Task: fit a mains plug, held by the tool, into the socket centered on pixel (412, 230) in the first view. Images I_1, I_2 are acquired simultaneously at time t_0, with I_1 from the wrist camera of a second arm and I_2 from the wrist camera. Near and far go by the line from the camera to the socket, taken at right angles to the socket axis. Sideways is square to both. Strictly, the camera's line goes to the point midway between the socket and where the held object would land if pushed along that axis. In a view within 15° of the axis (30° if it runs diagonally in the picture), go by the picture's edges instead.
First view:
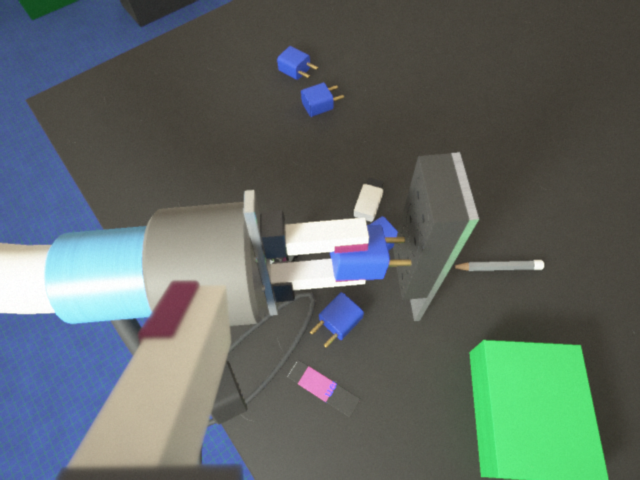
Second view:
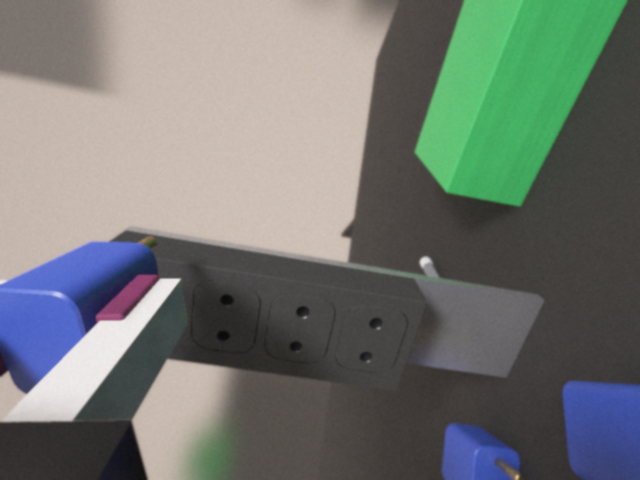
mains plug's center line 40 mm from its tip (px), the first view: (348, 252)
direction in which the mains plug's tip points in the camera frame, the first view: [0.99, -0.02, 0.14]
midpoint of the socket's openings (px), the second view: (225, 318)

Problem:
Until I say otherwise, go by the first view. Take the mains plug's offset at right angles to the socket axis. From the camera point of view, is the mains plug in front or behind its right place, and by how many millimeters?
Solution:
In front, 35 mm

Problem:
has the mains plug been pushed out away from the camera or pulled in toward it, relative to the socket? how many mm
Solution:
pulled in toward the camera, 35 mm
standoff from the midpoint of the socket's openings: 13 mm

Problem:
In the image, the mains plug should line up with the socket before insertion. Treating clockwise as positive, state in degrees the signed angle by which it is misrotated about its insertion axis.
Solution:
-11°

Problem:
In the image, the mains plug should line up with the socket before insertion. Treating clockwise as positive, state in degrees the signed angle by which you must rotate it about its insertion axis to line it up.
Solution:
+11°

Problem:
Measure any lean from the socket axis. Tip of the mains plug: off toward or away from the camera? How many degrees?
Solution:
Away, 7°

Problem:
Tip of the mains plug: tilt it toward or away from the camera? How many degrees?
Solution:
Toward, 7°
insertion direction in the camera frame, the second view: [-0.02, -0.37, 0.93]
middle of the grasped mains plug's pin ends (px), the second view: (156, 265)
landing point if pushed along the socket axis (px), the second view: (170, 251)
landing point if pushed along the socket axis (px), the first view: (426, 249)
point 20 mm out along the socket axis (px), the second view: (212, 348)
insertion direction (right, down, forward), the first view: [1.00, -0.09, 0.02]

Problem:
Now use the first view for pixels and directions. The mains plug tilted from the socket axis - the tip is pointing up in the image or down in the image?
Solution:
down

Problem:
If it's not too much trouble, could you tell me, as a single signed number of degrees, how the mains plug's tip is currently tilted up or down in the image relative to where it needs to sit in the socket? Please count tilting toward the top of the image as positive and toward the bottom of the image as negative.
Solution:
-4°
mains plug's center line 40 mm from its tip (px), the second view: (73, 326)
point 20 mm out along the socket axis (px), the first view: (386, 232)
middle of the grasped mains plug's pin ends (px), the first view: (407, 251)
